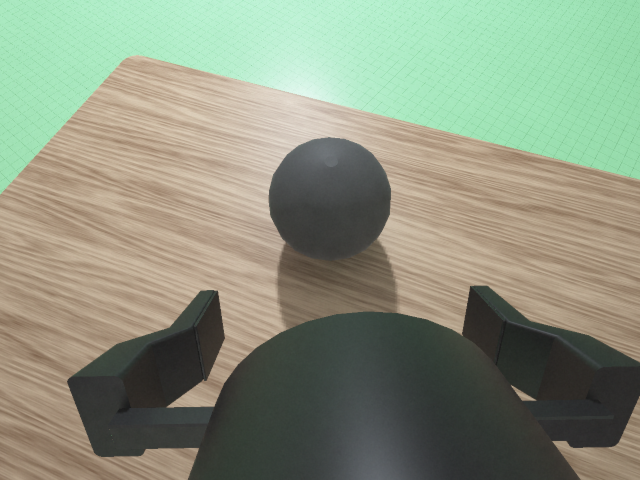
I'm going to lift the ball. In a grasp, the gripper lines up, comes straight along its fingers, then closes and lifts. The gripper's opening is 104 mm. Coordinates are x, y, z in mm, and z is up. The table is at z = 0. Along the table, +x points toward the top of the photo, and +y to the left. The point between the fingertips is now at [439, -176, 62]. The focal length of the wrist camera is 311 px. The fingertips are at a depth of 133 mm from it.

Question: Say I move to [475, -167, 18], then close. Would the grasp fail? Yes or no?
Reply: Yes

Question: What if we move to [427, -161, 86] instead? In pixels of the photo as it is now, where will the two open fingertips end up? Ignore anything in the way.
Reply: [150, 335] and [455, 330]

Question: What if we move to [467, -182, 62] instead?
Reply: [242, 254] and [466, 250]

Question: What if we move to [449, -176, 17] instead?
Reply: [246, 313] and [428, 309]

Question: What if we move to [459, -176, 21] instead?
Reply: [247, 293] and [428, 290]

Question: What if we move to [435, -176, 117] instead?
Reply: [158, 290] and [556, 283]

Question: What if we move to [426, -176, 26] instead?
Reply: [238, 354] and [441, 351]

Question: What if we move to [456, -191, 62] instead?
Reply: [258, 276] and [490, 272]
